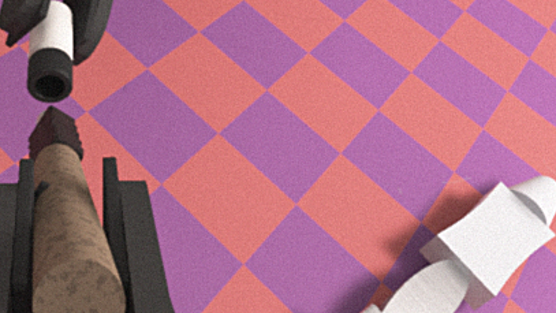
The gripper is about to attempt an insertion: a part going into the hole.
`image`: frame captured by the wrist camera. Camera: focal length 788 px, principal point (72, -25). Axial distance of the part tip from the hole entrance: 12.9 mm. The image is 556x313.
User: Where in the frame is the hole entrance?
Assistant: (49, 87)
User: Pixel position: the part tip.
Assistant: (50, 122)
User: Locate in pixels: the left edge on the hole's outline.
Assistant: (34, 86)
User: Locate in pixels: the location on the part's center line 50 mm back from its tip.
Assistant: (67, 230)
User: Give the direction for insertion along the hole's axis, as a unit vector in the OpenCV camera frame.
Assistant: [-0.01, -0.55, 0.84]
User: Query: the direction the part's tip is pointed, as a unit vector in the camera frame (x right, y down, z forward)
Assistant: [-0.07, -0.05, 1.00]
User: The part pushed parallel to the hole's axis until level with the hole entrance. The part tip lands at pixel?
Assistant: (51, 74)
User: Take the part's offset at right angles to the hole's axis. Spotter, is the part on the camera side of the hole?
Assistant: Yes
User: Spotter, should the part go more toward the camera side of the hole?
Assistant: No
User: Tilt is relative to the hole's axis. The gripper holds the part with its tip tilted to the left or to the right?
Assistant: The tip is tilted to the left.
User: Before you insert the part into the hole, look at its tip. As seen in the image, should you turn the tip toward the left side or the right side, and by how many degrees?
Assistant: The right side, 2 degrees
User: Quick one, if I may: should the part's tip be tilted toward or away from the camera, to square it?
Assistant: Toward
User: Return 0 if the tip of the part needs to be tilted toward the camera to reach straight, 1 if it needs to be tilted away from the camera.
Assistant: 0
